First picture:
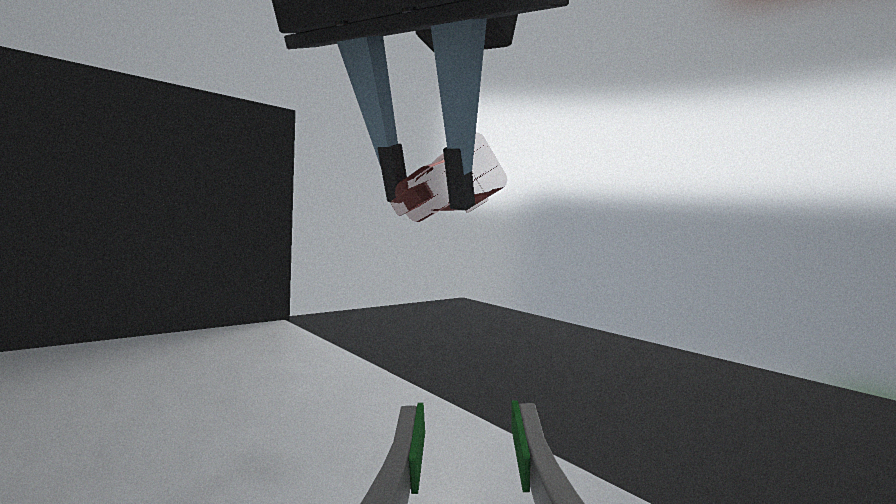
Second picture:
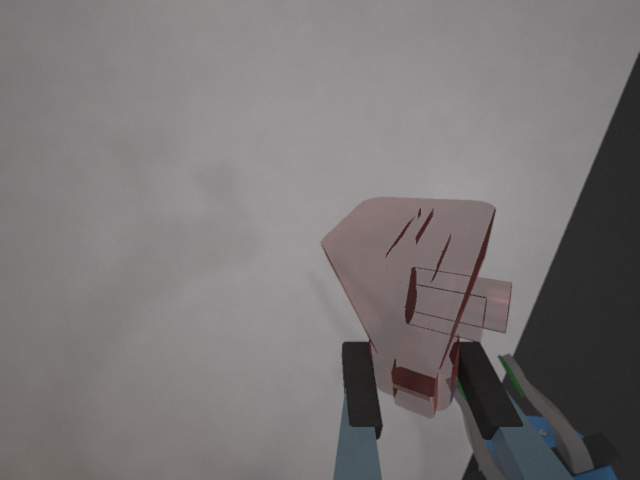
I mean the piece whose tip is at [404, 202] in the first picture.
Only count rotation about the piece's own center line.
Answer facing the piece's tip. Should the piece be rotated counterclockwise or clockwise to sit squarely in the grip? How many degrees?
31° clockwise

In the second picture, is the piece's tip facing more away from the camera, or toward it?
Away

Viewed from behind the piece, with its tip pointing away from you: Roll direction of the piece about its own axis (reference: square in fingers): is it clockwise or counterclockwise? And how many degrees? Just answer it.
31° clockwise

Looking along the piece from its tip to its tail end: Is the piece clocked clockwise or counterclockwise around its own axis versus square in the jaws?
Counterclockwise

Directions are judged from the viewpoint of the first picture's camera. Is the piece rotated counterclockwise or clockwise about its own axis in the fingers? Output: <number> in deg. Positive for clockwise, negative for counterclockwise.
-31
